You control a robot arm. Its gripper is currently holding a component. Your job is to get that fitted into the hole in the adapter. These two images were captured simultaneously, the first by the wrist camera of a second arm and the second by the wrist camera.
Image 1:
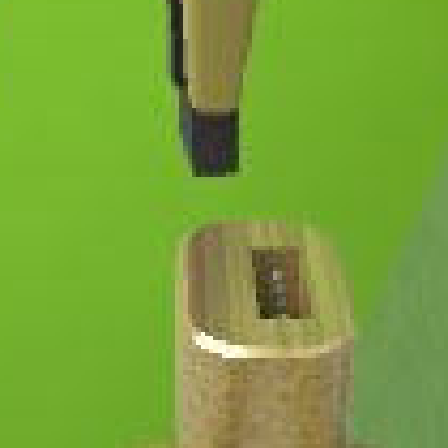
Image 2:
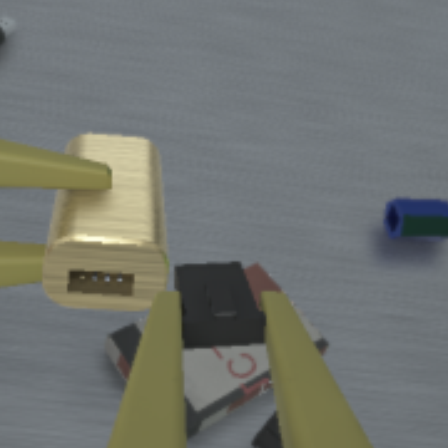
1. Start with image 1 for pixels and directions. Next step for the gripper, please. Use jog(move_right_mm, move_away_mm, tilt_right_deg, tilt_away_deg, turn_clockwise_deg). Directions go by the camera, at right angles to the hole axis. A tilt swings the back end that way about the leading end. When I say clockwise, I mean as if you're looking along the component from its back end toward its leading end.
jog(8.1, -19.9, 2, -4, 5)
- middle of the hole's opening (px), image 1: [280, 282]
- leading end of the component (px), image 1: [208, 154]
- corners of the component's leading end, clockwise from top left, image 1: [179, 134], [221, 131], [239, 175], [193, 178]
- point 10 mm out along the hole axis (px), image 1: [284, 193]
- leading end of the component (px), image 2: [207, 273]
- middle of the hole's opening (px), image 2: [101, 283]
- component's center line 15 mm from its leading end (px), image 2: [220, 319]
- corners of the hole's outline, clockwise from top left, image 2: [68, 269], [135, 274], [132, 296], [67, 292]
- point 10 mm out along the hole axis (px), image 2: [99, 313]
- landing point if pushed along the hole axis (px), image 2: [205, 262]
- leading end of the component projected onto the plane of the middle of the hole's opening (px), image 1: [207, 186]
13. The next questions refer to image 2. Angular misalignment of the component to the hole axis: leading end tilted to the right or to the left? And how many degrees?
left, 4 degrees
